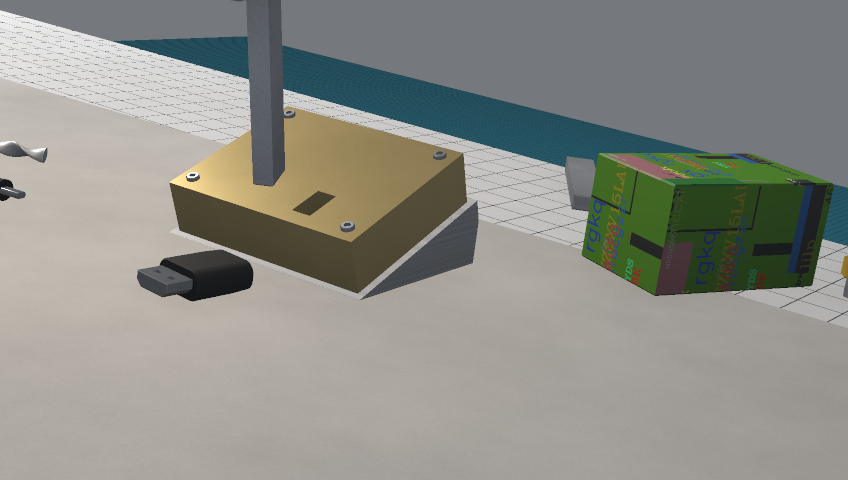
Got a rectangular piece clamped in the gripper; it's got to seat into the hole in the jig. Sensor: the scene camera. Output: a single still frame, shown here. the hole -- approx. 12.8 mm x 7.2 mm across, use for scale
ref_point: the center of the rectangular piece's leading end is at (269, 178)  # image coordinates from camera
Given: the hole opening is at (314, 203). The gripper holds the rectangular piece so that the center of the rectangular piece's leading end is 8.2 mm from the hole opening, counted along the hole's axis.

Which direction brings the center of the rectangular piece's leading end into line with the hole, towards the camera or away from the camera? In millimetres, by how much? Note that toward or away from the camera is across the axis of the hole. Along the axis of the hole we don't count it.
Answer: towards, 5.0 mm

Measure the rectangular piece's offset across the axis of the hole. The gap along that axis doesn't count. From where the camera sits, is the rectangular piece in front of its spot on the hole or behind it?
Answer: behind

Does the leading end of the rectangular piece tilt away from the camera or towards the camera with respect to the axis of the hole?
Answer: towards

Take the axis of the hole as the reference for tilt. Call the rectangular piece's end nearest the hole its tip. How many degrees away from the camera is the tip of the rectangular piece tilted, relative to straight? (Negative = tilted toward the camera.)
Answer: -4.1°

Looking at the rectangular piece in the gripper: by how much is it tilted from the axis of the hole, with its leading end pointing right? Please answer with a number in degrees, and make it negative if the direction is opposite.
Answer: -6.9

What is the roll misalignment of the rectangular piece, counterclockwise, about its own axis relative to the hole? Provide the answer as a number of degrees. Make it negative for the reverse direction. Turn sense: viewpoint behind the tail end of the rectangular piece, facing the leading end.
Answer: 23.9

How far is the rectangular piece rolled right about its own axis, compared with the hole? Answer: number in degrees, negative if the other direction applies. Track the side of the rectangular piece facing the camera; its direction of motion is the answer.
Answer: 23.9

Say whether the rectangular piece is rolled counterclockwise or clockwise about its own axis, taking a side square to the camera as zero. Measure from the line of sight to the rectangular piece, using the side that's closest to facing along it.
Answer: clockwise
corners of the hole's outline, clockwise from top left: (291, 210), (318, 190), (336, 196), (309, 215)
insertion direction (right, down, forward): [0.08, 0.84, 0.54]
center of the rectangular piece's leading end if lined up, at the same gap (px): (310, 180)
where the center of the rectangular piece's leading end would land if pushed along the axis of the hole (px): (273, 201)
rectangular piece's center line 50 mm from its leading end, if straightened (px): (244, 27)
